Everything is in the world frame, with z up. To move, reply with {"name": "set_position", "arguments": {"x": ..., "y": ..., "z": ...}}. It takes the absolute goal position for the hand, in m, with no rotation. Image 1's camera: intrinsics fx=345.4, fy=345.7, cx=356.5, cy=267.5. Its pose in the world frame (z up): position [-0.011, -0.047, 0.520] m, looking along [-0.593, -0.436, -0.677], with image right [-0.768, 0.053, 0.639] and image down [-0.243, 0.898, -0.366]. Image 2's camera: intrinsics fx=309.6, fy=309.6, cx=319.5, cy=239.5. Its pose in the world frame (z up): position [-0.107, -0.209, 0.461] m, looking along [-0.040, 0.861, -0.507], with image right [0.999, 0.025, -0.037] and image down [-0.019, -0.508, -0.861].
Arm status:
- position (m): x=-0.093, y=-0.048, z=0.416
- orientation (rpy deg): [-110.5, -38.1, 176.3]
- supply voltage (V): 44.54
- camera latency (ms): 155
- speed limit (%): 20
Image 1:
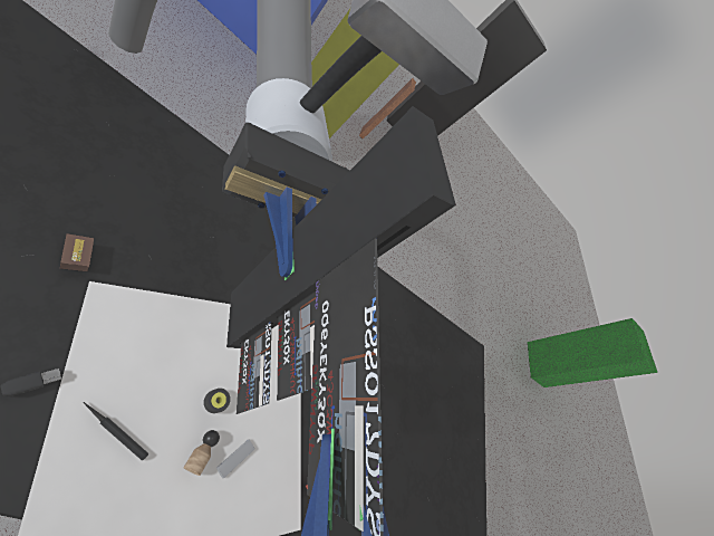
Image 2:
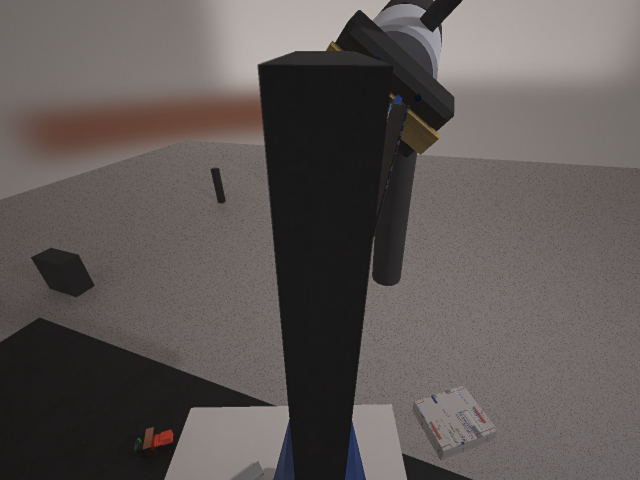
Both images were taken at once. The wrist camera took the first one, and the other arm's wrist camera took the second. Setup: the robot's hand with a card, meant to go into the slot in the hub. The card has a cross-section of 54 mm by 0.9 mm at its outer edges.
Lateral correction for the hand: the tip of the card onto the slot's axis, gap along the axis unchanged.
{"name": "set_position", "arguments": {"x": -0.114, "y": -0.048, "z": 0.410}}
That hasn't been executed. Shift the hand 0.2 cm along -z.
{"name": "set_position", "arguments": {"x": -0.093, "y": -0.048, "z": 0.414}}
